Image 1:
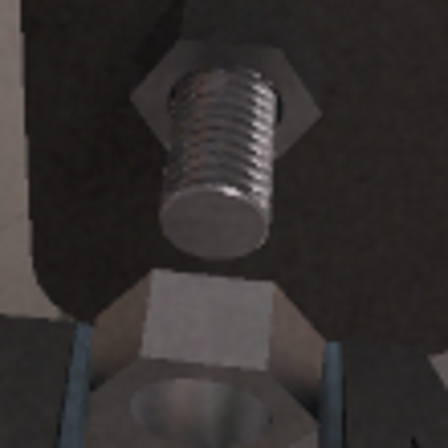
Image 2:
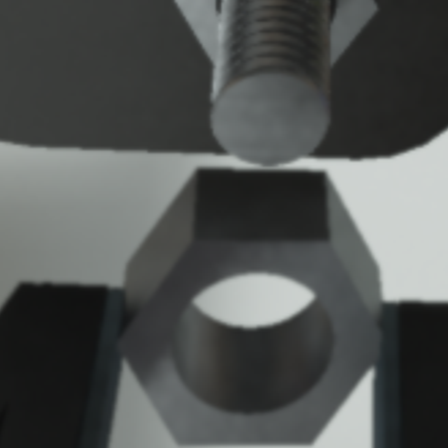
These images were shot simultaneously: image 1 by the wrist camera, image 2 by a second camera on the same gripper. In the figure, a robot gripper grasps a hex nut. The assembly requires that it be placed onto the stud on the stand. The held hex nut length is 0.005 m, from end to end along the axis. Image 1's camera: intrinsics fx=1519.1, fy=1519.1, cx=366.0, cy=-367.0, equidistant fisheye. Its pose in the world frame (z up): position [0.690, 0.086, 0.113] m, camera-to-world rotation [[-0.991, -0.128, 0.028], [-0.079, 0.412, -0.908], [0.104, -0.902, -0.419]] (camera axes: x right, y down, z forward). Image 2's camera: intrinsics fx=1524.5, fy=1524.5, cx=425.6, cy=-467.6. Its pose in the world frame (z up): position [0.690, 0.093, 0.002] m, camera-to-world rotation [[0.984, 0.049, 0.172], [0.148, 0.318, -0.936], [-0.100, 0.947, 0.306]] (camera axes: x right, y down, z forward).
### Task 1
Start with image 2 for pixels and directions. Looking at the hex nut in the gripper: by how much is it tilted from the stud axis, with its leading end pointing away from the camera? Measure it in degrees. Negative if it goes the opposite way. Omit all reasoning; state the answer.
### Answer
+6
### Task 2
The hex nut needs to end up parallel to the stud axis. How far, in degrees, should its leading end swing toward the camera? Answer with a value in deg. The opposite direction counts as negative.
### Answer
+6
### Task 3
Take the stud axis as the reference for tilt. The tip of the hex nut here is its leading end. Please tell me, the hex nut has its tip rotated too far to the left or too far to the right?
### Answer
Too far to the left.
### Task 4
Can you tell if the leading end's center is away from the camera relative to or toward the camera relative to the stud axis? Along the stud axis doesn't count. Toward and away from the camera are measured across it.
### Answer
Away
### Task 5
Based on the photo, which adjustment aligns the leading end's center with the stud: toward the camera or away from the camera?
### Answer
Toward
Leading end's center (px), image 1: x=211, y=326
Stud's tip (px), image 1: x=214, y=225
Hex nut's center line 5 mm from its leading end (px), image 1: x=201, y=413
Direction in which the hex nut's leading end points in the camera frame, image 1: [0.03, -0.51, 0.86]
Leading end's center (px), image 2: x=254, y=261
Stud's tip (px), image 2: x=270, y=120
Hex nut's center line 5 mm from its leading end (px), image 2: x=253, y=343
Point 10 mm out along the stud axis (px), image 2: x=261, y=280
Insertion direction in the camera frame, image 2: [-0.06, -0.31, 0.95]
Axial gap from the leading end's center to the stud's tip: 7.8 mm
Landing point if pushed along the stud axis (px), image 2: x=261, y=139
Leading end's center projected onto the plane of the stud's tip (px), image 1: x=221, y=212
